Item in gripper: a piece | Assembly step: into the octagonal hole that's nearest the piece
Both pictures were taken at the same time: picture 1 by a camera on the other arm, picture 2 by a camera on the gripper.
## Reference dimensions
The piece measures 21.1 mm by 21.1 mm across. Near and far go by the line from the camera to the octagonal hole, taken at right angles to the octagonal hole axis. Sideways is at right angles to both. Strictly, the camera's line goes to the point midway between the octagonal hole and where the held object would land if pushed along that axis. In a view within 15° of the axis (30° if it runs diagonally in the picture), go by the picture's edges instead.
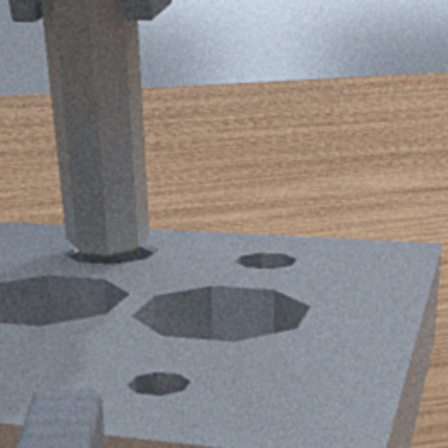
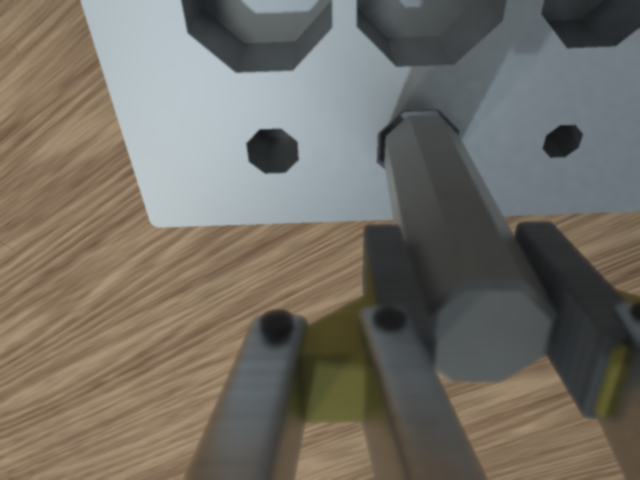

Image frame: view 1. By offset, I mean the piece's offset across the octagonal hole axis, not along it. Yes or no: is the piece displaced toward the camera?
Yes
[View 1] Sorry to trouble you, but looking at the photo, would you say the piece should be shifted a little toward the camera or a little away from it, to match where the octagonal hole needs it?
away
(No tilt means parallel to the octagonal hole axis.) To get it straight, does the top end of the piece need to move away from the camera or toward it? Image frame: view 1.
Away
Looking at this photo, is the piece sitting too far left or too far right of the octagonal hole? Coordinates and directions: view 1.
It's sitting too far left.
